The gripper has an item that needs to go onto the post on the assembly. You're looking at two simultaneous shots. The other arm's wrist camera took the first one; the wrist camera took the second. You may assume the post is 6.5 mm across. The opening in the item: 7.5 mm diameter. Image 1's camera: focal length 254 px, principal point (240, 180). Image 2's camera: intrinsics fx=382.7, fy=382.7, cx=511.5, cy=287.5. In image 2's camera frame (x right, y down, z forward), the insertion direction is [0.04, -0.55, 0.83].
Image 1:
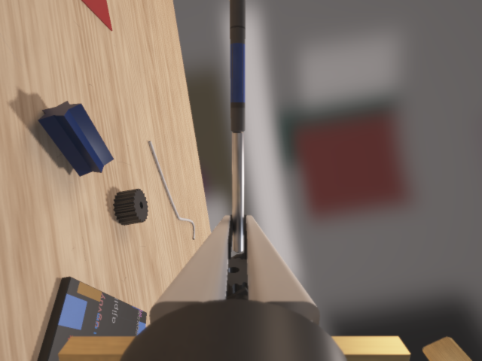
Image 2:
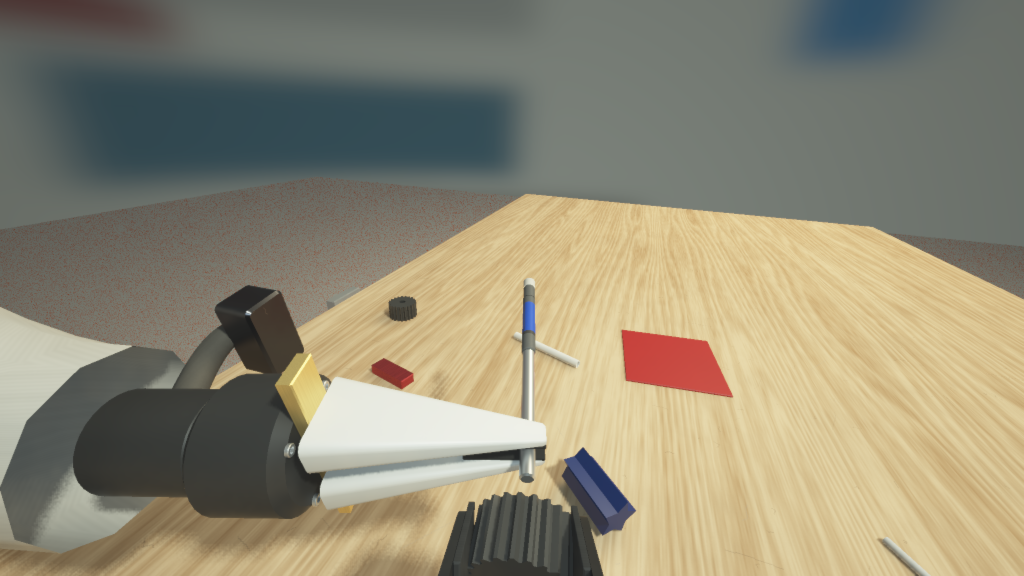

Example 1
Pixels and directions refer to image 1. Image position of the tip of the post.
(238, 250)
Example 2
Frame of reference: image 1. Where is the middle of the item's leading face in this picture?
(233, 269)
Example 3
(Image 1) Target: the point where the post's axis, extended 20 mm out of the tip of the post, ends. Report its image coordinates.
(238, 279)
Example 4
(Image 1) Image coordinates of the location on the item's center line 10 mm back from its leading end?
(233, 285)
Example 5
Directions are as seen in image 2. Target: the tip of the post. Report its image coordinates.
(527, 479)
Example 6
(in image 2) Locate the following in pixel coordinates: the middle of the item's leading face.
(525, 518)
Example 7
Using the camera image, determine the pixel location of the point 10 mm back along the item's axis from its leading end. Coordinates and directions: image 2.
(521, 549)
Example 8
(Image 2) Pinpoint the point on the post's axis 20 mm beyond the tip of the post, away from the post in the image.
(526, 536)
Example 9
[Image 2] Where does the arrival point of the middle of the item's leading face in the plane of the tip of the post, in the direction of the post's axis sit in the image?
(525, 483)
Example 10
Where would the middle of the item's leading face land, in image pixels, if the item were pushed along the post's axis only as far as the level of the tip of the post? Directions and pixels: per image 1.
(233, 250)
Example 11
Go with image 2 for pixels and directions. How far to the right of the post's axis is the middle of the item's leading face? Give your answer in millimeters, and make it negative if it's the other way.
-0.6
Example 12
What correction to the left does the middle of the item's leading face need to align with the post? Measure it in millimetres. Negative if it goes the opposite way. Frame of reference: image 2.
-0.6
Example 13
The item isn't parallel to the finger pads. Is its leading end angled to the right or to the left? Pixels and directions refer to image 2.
right
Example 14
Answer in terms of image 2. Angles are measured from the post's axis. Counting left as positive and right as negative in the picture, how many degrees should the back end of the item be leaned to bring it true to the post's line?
-6°
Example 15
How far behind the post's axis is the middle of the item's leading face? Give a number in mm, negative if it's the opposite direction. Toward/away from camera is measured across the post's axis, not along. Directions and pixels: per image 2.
2.9
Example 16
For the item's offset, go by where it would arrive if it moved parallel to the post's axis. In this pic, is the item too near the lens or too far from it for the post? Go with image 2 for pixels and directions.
Too far
